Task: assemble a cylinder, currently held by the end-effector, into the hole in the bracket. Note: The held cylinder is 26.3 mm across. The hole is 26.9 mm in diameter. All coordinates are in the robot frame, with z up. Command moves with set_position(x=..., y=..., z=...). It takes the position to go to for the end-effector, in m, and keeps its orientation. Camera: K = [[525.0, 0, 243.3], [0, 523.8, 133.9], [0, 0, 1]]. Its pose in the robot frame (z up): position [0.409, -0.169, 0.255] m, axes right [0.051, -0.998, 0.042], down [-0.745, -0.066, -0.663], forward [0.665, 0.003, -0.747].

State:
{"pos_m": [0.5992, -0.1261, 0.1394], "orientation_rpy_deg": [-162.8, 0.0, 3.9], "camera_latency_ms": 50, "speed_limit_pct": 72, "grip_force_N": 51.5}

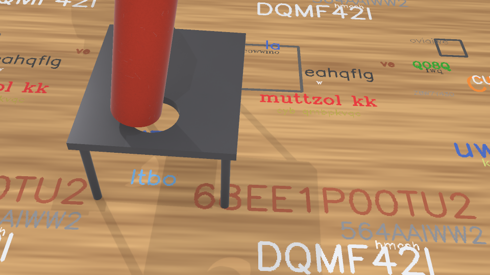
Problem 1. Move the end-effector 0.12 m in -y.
set_position(x=0.5992, y=-0.2461, z=0.1394)
